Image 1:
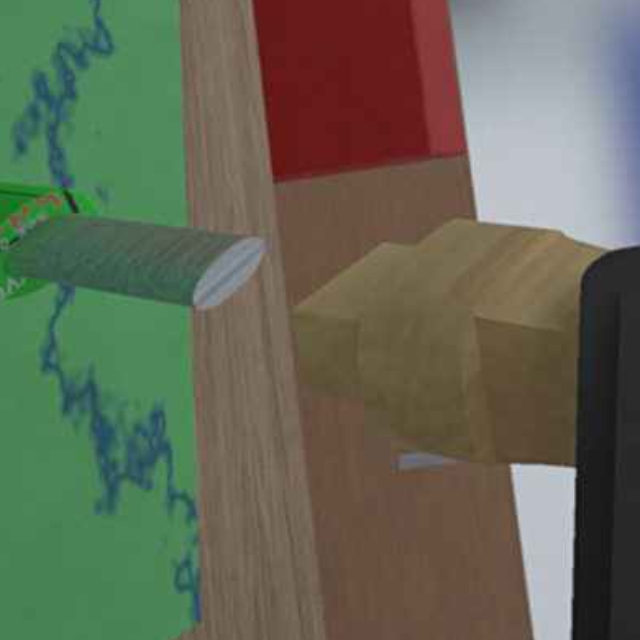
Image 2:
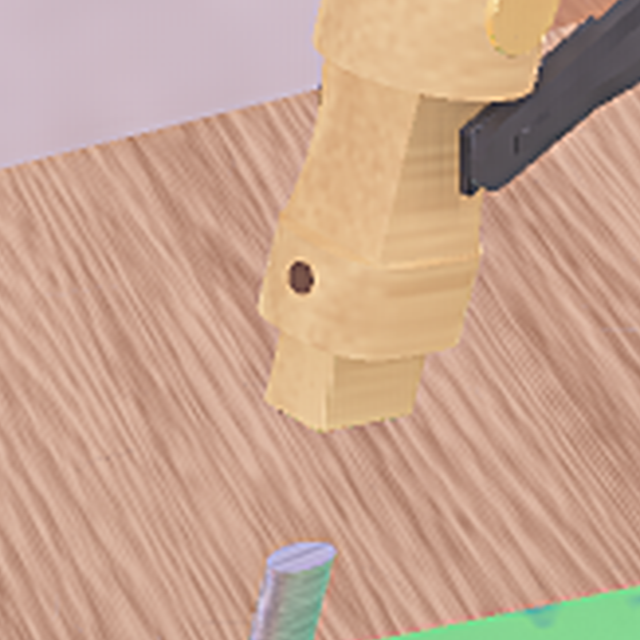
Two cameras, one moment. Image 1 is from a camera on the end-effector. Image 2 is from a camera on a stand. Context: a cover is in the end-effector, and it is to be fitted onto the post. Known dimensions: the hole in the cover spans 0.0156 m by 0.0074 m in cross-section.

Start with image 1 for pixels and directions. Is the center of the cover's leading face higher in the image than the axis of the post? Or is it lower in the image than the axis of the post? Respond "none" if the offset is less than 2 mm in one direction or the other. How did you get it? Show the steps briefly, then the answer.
Leading end at (347, 313), post at (230, 272)
Gap along the axis ≈ 22.7 mm
Pushed straight on, it lands at (220, 291)
Its miss has a component of 21.1 px toward the bottom of the picture
Scale that way ≈ 7.2 px/mm
Offset = 21.1 / 7.2 = 2.9 mm
Answer: lower

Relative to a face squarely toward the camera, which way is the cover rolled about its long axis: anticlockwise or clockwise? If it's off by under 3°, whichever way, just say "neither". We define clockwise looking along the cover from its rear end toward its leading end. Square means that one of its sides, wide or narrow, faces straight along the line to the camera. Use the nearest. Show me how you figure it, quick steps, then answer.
Across its leading end, its midline runs from (339, 273) to (354, 352)
Square to the camera, that would run from (356, 268) to (337, 358)
So it's rolled about 35° anticlockwise
Answer: anticlockwise

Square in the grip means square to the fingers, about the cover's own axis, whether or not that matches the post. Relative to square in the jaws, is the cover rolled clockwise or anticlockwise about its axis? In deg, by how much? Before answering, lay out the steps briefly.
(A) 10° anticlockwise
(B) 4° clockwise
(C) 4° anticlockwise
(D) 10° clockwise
Across its leading end, its midline runs from (339, 273) to (354, 352)
Square in the fingers, that would run from (334, 277) to (359, 347)
So it's rolled about 10° clockwise
Answer: D

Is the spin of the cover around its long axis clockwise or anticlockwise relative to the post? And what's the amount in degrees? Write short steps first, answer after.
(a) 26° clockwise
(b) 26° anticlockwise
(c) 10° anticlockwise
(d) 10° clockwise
Across its leading end, its midline runs from (339, 273) to (354, 352)
Matched to the post, that would run from (334, 277) to (359, 347)
So it's rolled about 10° clockwise
Answer: d

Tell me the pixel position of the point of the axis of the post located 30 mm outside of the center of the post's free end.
(400, 298)

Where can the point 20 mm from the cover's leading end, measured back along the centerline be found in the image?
(475, 334)

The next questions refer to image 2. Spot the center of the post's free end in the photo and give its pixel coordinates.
(301, 556)

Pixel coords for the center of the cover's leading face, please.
(338, 408)

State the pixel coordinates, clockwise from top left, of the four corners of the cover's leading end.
(261, 400), (357, 383), (413, 415), (318, 434)

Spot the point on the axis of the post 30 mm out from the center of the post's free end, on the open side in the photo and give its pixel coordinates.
(347, 369)

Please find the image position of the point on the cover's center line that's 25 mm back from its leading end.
(377, 250)

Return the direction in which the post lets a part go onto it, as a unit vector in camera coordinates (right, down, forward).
[-0.25, 0.92, 0.29]

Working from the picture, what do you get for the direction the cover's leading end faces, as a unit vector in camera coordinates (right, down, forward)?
[-0.25, 0.92, 0.29]

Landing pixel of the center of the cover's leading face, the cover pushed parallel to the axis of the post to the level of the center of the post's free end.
(304, 548)
